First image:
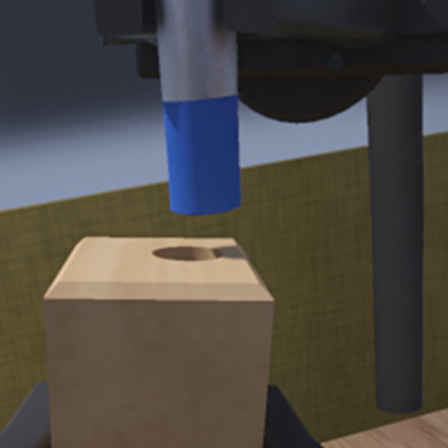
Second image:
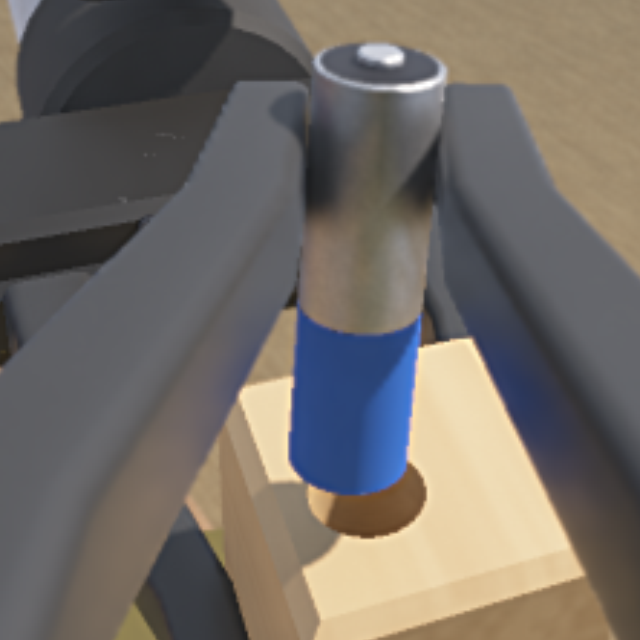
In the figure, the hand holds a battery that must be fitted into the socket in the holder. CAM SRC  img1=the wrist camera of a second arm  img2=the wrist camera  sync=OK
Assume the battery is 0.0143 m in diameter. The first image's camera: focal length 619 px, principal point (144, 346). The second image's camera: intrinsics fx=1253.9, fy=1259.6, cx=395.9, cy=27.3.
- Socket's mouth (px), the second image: (367, 491)
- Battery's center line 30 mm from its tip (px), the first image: (197, 45)
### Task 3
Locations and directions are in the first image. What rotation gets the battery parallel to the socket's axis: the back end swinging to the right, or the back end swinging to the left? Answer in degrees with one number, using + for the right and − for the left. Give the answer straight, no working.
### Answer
5
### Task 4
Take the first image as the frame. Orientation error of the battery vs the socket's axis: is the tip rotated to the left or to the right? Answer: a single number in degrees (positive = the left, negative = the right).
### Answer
-5
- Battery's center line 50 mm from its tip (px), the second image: (380, 62)
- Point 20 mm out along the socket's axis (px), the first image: (191, 151)
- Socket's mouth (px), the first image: (187, 253)
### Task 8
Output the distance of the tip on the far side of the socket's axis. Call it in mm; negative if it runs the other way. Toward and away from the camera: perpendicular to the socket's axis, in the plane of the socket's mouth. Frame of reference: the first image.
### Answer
3
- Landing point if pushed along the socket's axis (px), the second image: (347, 514)
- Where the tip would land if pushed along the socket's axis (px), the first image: (204, 250)
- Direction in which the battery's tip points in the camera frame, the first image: [0.10, 0.90, 0.43]
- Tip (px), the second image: (347, 458)
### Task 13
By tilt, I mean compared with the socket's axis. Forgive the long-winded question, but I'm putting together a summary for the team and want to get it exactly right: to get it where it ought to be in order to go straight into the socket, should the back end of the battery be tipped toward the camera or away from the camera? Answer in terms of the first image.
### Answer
Away
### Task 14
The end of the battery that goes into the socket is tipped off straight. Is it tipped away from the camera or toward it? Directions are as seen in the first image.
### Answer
away
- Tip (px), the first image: (205, 207)
